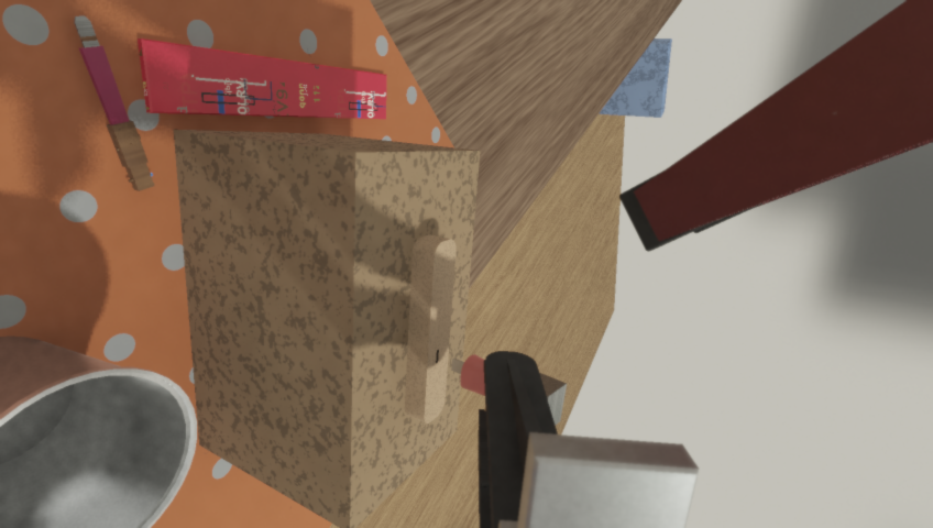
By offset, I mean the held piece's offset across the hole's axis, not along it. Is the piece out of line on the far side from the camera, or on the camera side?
On the far side from the camera, 3.2 mm.
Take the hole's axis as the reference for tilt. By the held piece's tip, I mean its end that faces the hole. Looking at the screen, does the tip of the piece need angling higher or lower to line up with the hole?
Lower
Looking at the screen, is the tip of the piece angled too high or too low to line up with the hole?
Too high
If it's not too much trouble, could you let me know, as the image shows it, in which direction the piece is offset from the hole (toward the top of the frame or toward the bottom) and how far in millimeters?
Toward the bottom of the frame, 0.8 mm
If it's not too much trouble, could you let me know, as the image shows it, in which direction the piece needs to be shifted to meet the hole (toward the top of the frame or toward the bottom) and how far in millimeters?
Toward the top of the frame, 0.8 mm
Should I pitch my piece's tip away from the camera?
No.
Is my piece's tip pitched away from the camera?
Yes.
